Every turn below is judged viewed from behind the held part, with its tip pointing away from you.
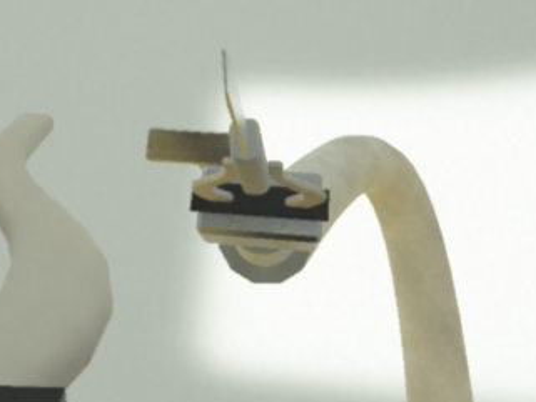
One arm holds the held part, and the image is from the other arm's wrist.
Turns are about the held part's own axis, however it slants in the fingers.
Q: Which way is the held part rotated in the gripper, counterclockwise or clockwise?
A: clockwise
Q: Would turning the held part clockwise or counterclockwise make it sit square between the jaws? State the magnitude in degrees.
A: counterclockwise, 8.3 degrees
